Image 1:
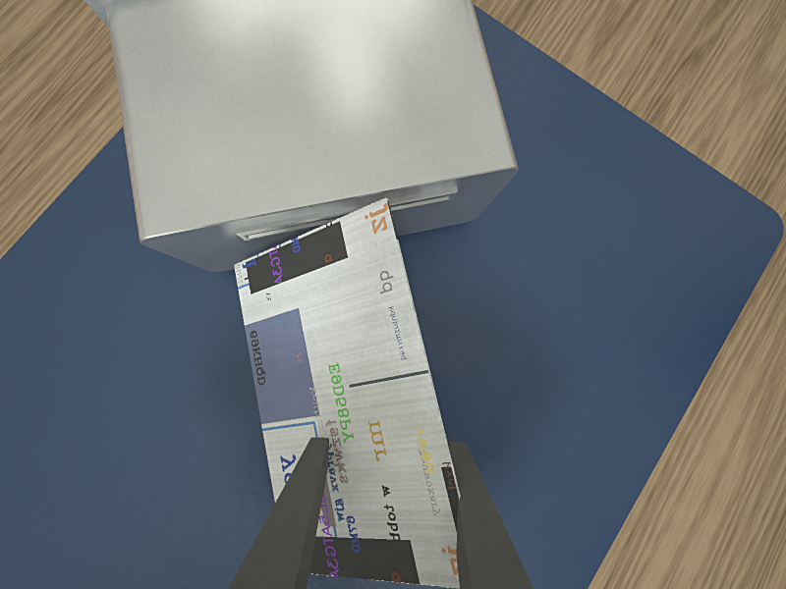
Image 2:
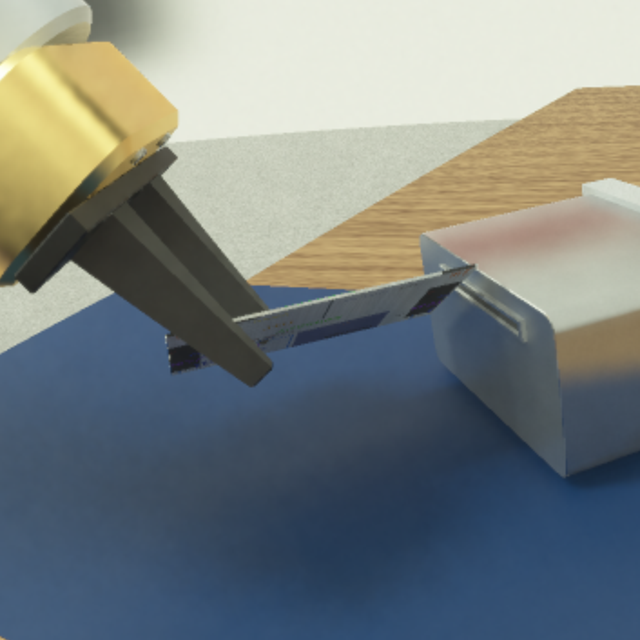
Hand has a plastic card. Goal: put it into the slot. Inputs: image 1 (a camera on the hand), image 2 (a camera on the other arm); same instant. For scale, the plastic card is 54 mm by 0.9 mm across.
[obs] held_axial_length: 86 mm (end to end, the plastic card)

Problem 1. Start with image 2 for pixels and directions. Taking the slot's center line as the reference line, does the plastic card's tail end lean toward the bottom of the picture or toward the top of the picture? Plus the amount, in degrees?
1° up
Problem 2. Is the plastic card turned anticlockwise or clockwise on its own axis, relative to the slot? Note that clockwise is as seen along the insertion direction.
anticlockwise
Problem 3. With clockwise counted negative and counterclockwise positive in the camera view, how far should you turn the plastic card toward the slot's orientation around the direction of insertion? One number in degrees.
-32°
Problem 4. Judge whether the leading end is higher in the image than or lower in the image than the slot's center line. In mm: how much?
4 mm higher
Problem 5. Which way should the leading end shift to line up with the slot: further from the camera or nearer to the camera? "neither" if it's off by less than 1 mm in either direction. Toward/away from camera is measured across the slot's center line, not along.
nearer
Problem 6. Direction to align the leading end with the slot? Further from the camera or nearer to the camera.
nearer
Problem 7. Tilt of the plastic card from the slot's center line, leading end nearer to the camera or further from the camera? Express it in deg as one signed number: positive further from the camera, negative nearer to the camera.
+1
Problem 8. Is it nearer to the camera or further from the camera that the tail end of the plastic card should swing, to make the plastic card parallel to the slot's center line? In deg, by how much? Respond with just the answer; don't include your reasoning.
1° further
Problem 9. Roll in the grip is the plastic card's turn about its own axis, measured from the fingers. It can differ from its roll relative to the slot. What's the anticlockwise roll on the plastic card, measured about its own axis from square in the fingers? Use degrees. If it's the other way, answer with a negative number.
+29
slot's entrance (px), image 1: (350, 216)
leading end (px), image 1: (302, 235)
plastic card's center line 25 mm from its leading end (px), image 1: (320, 325)
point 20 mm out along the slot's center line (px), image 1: (366, 288)
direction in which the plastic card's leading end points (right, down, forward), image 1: [-0.23, -0.96, 0.15]
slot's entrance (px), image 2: (476, 300)
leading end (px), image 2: (452, 290)
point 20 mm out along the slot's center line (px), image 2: (411, 317)
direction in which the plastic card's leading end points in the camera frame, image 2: [0.92, -0.22, 0.31]
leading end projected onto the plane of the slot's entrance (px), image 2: (458, 289)
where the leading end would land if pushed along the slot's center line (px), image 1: (300, 227)
